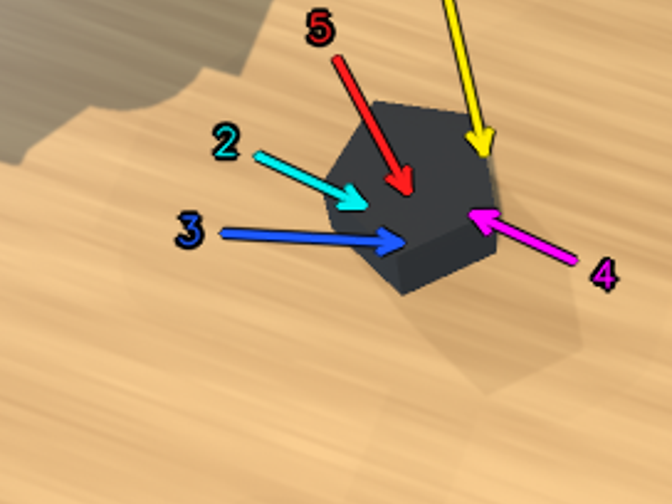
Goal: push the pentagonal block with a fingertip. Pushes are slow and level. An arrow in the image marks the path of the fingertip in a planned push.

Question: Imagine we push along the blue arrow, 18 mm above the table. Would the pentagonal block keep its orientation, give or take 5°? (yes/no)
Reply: no
